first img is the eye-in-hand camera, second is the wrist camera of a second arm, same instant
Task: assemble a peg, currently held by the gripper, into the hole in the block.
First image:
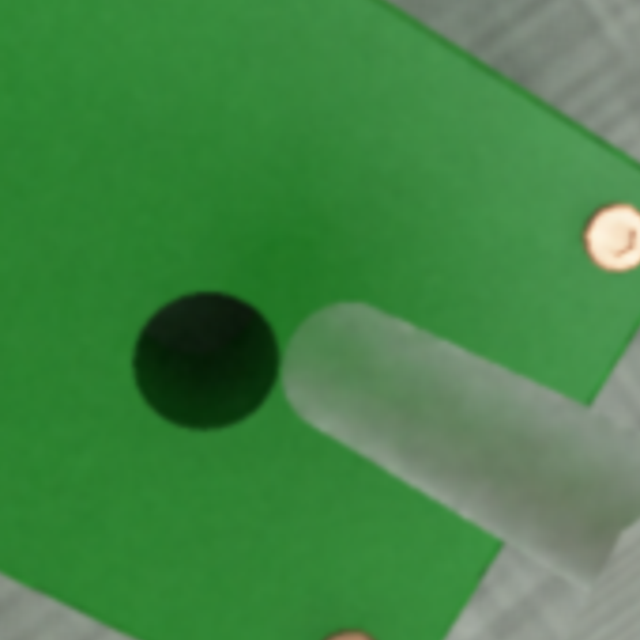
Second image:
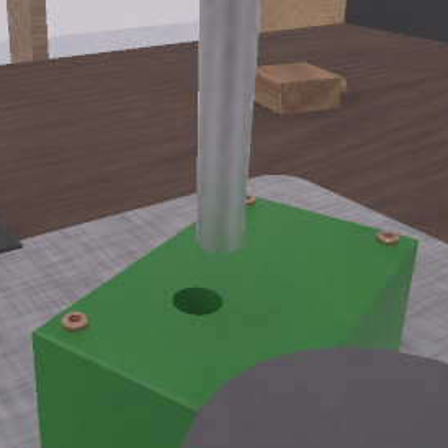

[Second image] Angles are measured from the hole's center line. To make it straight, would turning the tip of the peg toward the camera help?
Yes
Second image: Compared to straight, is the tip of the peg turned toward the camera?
No
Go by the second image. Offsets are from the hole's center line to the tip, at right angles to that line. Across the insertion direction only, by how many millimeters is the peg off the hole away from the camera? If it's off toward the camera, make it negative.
-7.1 mm
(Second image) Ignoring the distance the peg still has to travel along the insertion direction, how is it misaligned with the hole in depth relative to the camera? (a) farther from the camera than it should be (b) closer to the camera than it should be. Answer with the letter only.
b
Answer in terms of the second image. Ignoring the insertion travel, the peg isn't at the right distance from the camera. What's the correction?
Move it farther from the camera.
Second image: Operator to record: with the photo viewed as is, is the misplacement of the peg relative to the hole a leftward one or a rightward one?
Rightward
